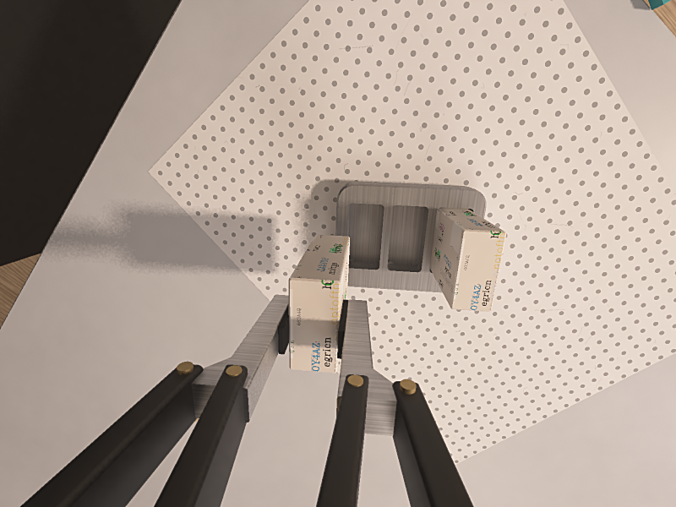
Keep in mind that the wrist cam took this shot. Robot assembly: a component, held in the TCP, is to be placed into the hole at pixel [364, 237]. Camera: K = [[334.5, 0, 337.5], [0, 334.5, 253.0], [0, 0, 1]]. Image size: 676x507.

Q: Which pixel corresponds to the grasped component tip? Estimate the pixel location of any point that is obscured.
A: (331, 269)

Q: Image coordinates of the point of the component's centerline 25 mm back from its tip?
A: (326, 285)

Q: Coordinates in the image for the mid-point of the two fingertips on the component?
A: (320, 309)

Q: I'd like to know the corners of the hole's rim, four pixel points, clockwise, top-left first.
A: (348, 203), (384, 204), (379, 270), (345, 267)

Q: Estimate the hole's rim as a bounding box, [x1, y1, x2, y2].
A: [345, 203, 384, 270]

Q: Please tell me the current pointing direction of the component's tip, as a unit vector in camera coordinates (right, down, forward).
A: [0.09, -0.30, 0.95]

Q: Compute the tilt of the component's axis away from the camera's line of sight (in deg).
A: 21.1

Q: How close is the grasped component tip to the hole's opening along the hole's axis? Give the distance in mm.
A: Hard to tell when looking along the axis: about 12 to 35 mm. A side view would help.

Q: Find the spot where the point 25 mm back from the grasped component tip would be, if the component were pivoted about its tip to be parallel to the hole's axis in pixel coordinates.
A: (326, 285)

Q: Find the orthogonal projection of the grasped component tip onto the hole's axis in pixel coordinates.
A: (364, 248)

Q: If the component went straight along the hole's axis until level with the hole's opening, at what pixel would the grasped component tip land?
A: (335, 255)

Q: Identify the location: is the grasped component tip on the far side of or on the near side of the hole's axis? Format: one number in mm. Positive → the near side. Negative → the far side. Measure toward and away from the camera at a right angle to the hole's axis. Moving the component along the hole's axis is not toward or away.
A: -16.3

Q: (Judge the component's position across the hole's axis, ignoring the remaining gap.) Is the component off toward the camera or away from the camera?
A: away from the camera

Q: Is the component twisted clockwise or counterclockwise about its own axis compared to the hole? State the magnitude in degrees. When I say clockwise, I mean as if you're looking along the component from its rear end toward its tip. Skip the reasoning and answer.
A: 0.0 degrees

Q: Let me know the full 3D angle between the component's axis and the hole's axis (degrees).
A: 0.2

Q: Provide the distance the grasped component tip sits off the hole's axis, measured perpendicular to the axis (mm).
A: 23.7
